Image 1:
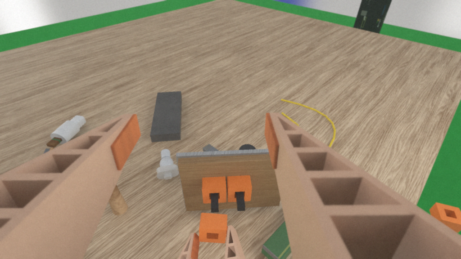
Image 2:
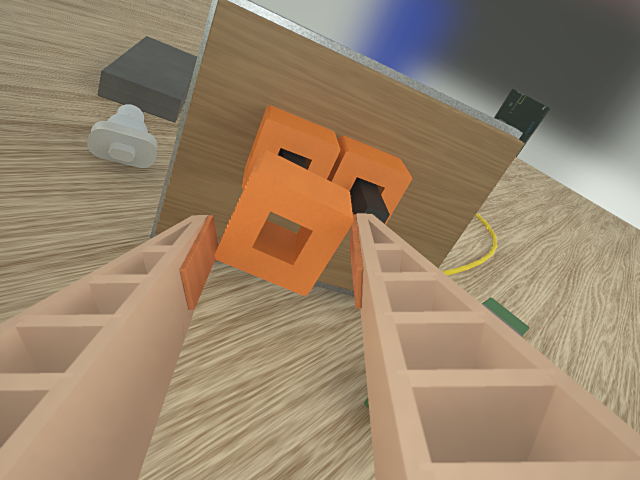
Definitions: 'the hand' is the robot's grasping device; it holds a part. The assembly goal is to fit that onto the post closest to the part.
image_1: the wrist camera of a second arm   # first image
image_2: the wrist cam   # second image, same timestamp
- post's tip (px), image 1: [214, 210]
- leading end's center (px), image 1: [213, 220]
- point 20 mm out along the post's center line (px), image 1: [215, 227]
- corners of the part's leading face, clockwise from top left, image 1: [201, 212], [227, 214], [225, 228], [200, 226]
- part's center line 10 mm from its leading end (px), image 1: [213, 229]
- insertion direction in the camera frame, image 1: [-0.07, -0.64, 0.77]
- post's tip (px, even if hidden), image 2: [291, 192]
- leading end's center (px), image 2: [287, 209]
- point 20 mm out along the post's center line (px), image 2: [293, 223]
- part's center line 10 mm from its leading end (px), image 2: [284, 225]
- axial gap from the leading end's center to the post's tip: 12.2 mm
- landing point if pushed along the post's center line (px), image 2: [287, 191]
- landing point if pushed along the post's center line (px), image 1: [213, 210]
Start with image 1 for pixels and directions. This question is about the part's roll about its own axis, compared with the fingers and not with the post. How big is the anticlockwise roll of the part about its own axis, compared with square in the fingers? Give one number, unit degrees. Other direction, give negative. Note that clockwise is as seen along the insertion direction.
-28
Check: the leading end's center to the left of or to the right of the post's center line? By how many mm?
1.4 mm left
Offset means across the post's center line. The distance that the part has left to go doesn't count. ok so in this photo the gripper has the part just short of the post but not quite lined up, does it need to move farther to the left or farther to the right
farther to the right
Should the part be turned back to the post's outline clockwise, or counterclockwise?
counterclockwise
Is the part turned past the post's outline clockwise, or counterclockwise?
clockwise
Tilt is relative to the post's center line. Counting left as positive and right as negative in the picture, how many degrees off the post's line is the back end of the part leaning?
6°
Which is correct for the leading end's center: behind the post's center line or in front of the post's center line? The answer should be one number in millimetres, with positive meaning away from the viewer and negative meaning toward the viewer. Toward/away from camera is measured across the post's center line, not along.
0.3
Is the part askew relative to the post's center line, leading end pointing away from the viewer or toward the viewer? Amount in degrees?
0°
